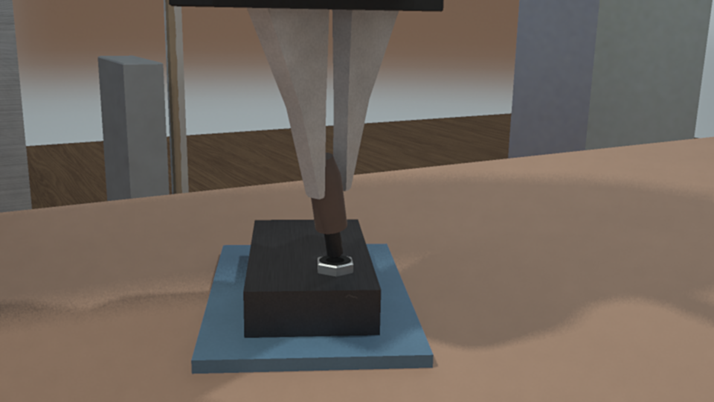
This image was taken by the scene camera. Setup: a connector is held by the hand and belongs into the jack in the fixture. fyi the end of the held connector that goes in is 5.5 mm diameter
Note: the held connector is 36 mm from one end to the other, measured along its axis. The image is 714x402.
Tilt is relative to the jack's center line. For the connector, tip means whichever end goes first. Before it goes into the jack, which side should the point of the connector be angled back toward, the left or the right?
It should be angled back toward the left.
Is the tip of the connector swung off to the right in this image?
Yes.
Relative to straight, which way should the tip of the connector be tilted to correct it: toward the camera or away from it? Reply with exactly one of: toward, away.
toward
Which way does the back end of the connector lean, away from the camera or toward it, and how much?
Toward the camera, 11 degrees.
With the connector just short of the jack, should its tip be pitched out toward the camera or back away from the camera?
Out toward the camera
